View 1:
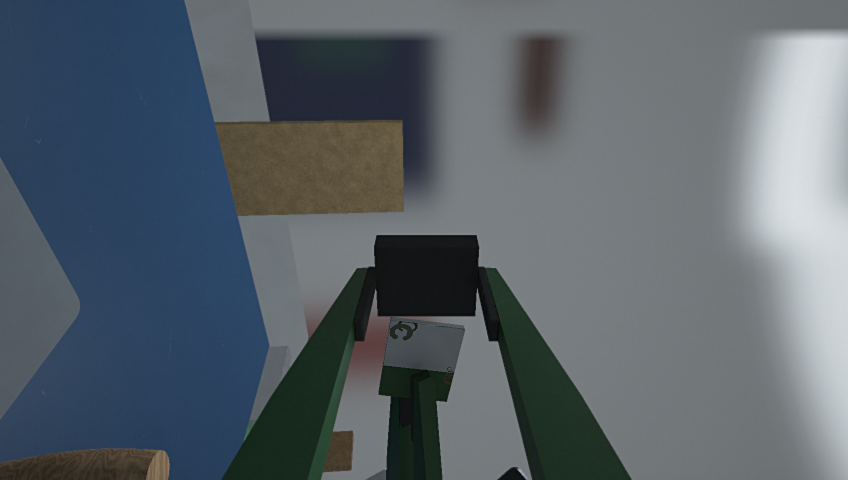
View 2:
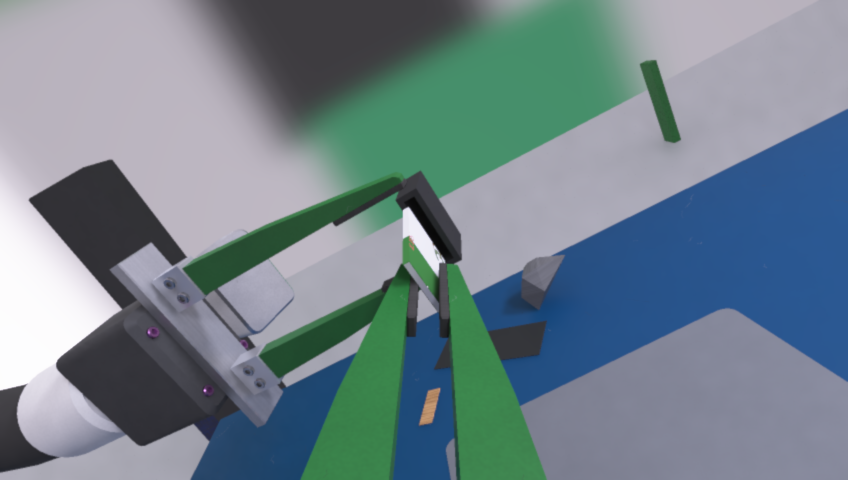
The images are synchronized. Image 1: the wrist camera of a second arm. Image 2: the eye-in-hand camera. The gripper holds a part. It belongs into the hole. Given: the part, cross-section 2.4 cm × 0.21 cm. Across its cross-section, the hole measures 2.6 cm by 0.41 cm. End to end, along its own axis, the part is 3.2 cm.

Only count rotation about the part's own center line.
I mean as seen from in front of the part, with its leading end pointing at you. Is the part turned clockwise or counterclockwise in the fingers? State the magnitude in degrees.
Clockwise, 30.8°
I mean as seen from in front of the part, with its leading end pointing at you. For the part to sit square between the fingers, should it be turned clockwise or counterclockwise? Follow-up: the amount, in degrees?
Counterclockwise, 30.8°
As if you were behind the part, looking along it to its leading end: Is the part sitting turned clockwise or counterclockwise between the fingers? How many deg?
Counterclockwise, 30.8°
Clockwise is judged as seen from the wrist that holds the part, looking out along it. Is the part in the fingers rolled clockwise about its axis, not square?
No
